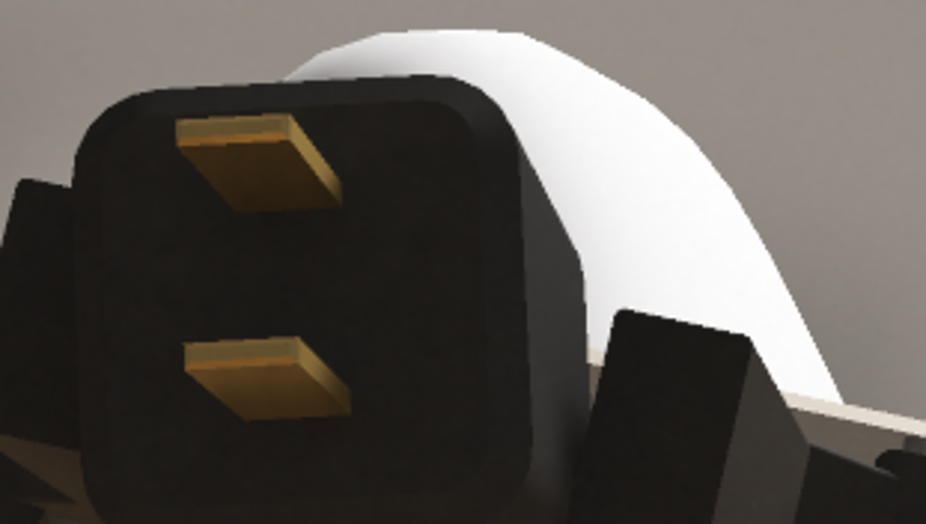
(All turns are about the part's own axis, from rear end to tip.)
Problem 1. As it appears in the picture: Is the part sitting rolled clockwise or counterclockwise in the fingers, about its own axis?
counterclockwise
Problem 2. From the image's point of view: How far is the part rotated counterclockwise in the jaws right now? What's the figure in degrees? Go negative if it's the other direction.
15.9
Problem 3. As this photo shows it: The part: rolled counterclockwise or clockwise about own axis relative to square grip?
counterclockwise
